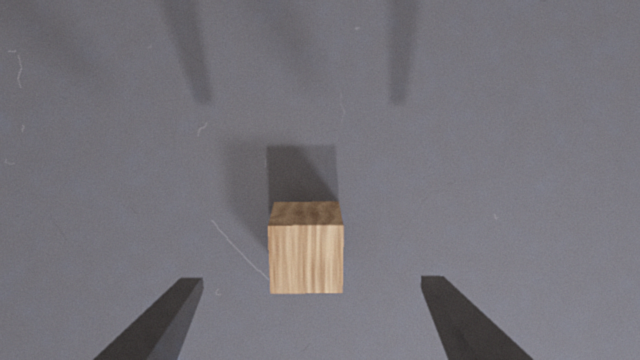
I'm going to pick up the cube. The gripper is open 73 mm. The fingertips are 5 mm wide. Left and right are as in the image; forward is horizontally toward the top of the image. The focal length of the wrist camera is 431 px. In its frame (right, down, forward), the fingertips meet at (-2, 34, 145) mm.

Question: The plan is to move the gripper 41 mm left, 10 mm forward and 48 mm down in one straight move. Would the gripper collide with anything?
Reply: Yes.
